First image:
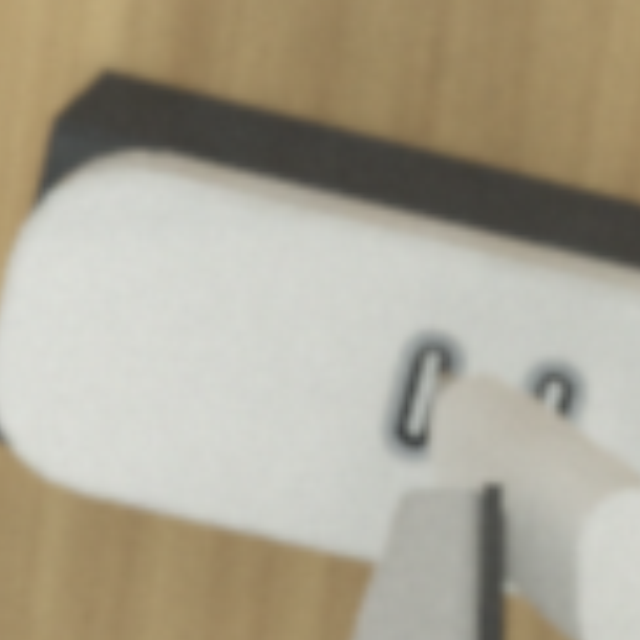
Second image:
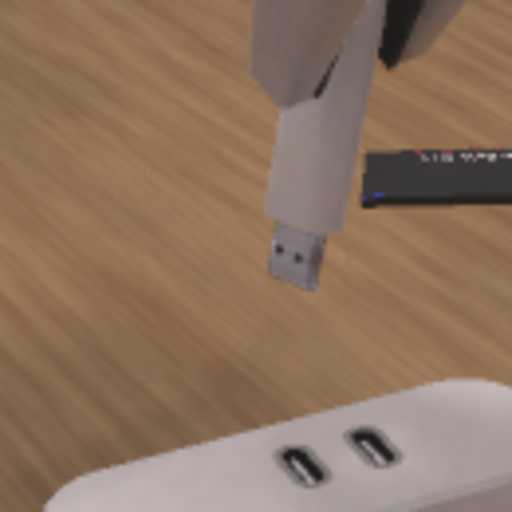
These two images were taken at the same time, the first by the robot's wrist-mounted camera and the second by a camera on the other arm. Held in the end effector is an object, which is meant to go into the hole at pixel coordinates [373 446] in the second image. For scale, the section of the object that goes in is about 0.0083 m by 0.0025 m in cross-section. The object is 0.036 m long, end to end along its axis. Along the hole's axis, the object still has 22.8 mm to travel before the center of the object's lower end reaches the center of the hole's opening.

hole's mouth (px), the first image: (545, 425)
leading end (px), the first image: (448, 428)
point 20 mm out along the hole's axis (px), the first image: (547, 506)
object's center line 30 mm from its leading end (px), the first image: (594, 547)
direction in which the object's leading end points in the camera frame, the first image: [-0.36, -0.14, 0.92]
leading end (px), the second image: (291, 281)
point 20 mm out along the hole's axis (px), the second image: (371, 303)
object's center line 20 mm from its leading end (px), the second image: (323, 110)
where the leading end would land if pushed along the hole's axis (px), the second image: (298, 446)
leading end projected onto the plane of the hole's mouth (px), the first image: (456, 344)
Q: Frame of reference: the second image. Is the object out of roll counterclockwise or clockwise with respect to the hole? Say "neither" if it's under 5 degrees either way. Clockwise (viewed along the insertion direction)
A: counterclockwise
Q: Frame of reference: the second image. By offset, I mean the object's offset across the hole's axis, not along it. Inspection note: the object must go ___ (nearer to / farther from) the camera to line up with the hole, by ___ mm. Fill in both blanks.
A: Nearer to, 1 mm
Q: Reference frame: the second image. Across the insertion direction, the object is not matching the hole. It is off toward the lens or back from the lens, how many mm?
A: Back from the lens, 1 mm.
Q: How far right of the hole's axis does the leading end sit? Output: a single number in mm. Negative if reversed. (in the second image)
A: -10
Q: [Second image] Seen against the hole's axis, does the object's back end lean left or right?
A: right
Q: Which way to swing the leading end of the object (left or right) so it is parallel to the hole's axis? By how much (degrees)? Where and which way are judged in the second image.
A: right, 13 degrees
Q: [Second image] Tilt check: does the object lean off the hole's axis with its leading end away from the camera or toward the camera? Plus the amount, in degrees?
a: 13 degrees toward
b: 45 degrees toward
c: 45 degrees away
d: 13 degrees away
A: a
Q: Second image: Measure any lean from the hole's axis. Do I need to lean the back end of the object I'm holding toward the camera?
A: Yes.
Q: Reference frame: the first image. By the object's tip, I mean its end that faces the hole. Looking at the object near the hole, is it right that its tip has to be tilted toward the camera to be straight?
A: Yes
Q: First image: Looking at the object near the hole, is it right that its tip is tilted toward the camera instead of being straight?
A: No
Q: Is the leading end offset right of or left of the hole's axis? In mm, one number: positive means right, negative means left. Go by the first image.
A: -7
